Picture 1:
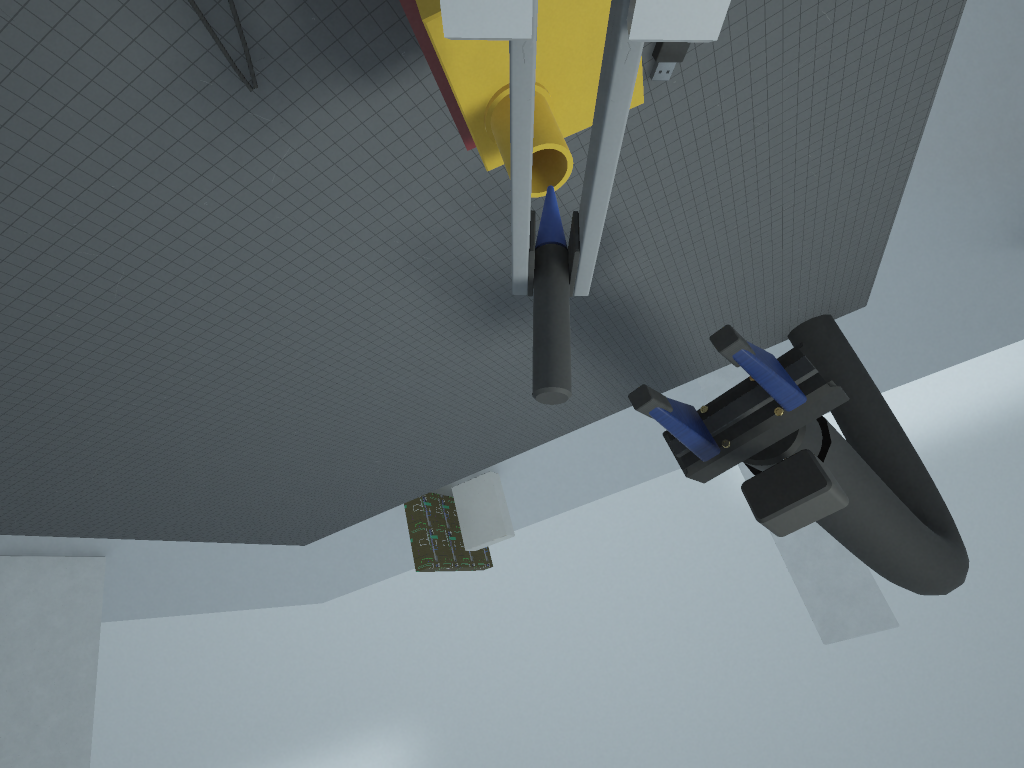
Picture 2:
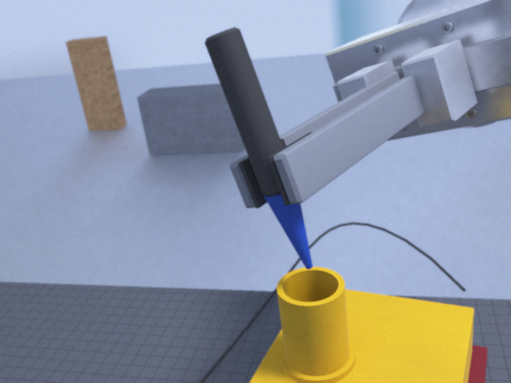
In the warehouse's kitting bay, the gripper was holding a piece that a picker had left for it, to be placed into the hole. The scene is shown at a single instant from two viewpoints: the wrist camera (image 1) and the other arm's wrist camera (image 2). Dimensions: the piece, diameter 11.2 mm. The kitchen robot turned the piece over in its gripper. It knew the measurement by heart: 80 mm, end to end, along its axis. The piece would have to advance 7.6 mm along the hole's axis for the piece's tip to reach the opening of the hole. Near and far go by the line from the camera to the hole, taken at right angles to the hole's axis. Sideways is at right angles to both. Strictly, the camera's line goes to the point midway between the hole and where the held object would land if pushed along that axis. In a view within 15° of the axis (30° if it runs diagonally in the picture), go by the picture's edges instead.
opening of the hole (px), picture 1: x=542, y=171
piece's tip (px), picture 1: x=550, y=187
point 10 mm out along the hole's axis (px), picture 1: x=550, y=191
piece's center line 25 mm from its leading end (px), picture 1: x=550, y=244
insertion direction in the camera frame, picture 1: [-0.26, -0.86, 0.43]
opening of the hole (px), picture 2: x=310, y=285
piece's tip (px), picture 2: x=309, y=267
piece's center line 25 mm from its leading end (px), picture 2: x=283, y=199
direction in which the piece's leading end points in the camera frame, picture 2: [0.35, 0.91, 0.23]
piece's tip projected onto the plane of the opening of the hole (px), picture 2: x=311, y=286
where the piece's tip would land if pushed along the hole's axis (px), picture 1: x=544, y=172

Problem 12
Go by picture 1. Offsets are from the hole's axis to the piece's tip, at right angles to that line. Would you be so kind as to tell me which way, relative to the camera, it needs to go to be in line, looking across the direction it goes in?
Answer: Toward the camera

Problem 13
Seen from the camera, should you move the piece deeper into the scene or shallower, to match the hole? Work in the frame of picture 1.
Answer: Shallower

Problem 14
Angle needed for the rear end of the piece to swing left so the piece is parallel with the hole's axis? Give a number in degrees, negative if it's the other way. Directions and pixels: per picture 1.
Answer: -16

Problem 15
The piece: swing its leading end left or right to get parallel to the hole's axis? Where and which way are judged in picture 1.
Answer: left
